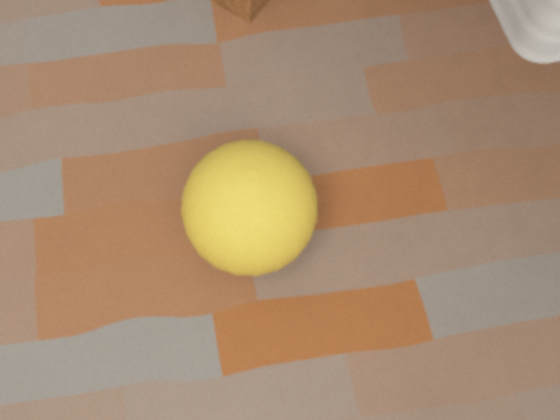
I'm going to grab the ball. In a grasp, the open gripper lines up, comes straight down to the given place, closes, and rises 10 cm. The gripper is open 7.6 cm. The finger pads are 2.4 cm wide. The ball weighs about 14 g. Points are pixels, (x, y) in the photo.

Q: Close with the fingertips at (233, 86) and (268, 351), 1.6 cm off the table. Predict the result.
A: It's held firmly, and lifts cleanly.
